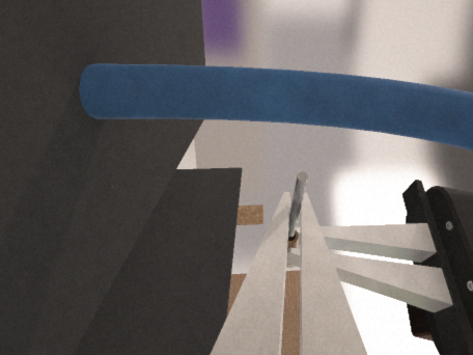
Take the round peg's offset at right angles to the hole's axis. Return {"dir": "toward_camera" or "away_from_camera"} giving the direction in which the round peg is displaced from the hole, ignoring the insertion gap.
{"dir": "toward_camera"}
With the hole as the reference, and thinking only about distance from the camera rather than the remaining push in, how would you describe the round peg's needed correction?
Further from the camera
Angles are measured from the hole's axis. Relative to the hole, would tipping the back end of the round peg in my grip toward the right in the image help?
No
